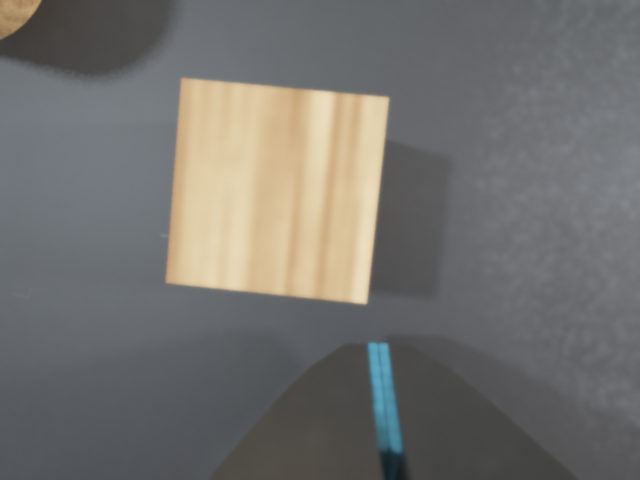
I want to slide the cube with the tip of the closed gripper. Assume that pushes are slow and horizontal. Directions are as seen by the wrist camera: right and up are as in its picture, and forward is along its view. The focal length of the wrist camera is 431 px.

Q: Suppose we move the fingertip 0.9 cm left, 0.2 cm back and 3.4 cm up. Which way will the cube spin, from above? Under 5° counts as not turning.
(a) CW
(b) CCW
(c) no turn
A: b

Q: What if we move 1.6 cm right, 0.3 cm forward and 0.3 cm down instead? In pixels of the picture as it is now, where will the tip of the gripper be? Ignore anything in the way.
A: [445, 369]

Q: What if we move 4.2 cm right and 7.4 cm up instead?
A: [574, 11]

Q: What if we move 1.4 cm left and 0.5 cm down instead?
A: [308, 383]
